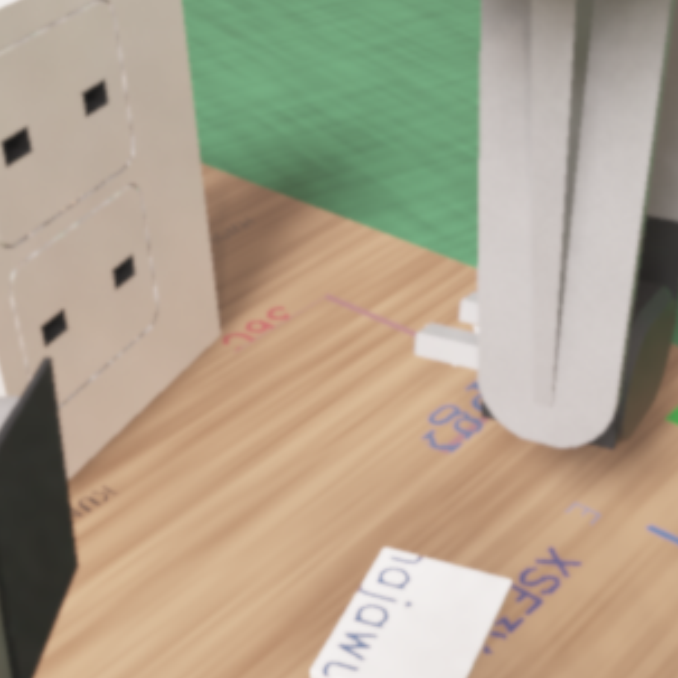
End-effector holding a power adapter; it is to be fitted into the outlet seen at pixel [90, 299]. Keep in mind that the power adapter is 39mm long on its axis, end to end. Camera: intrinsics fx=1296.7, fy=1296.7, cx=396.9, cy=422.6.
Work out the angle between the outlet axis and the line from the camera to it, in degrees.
55

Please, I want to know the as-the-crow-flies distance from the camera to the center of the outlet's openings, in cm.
25.2 cm

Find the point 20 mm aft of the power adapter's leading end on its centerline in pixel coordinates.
(548, 345)

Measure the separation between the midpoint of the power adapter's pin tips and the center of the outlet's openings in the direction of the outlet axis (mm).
64

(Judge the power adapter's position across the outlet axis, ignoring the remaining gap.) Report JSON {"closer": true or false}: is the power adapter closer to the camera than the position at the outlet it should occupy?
{"closer": false}

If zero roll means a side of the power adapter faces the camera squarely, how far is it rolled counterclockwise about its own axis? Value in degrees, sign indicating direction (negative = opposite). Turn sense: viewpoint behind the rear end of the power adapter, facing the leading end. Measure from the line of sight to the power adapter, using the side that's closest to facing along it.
20

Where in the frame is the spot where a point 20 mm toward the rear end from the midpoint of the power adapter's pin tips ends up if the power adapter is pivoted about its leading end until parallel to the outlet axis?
(547, 345)

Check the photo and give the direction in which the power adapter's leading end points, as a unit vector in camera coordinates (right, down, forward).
[-0.92, -0.24, 0.33]

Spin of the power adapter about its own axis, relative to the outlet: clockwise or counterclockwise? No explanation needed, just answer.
Clockwise

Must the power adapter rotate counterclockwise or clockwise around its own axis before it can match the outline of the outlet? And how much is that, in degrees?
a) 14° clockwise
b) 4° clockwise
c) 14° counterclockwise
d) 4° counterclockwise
c

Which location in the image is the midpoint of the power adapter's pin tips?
(443, 321)

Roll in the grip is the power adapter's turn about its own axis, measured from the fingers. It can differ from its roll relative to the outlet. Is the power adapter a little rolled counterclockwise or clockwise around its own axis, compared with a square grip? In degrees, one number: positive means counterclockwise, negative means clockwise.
-14

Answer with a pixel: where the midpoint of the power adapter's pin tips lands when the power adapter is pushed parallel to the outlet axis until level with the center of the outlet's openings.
(149, 252)

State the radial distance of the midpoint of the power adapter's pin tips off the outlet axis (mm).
20
